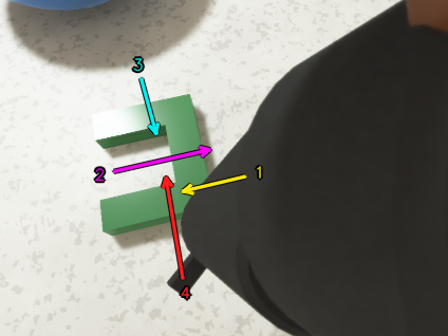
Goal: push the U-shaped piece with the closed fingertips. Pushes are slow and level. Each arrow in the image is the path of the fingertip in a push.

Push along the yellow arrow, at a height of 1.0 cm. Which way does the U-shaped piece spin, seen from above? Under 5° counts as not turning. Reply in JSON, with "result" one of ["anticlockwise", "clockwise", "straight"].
{"result": "clockwise"}

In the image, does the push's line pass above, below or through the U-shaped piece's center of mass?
Below it

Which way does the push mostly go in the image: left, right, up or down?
left
